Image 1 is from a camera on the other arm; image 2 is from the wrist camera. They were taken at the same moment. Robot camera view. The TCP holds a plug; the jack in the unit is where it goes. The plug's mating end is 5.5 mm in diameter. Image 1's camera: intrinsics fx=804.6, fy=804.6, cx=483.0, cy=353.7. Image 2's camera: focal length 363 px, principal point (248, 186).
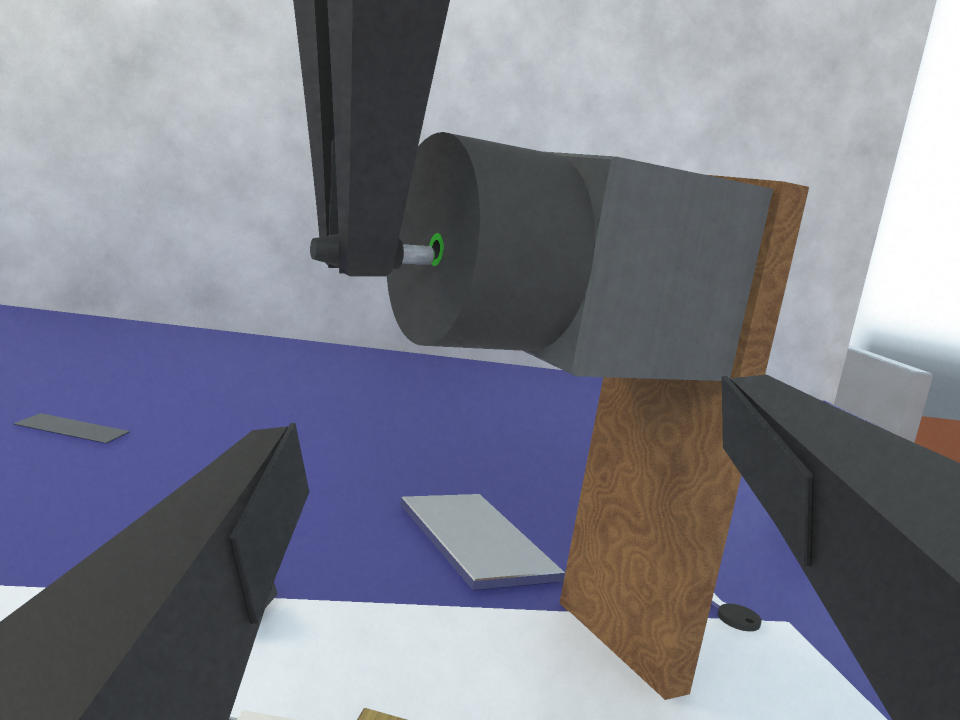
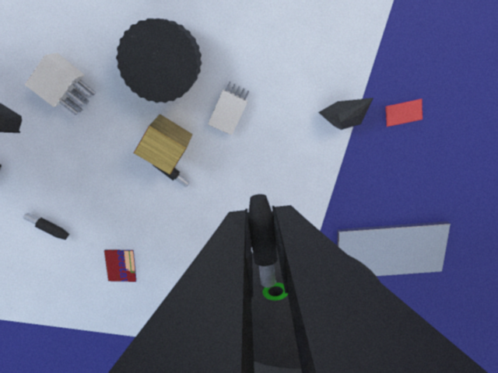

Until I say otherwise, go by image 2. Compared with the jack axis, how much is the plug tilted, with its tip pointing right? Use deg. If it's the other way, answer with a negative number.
0.4
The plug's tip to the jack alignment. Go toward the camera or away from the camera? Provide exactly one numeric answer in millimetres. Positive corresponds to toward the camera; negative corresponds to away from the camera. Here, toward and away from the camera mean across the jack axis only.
1.7
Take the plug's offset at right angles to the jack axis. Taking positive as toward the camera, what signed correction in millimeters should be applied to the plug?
+1.7 mm
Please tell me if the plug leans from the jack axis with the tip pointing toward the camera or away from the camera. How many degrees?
toward, 2.7°
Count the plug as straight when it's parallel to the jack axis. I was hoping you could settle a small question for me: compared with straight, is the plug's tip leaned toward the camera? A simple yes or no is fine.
Yes
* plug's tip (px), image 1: (432, 255)
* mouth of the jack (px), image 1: (435, 249)
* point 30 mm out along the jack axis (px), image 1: (339, 238)
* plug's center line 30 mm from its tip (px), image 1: (333, 249)
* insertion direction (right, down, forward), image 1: [0.87, 0.04, 0.50]
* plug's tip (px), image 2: (268, 284)
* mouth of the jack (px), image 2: (275, 291)
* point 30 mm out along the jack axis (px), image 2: (268, 221)
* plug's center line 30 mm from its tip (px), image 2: (260, 212)
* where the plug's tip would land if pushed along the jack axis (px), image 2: (269, 288)
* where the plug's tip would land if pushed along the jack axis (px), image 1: (438, 256)
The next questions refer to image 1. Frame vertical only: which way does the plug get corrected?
Toward the top
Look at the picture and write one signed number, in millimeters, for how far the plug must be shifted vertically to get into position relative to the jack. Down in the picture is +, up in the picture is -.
-1.9 mm
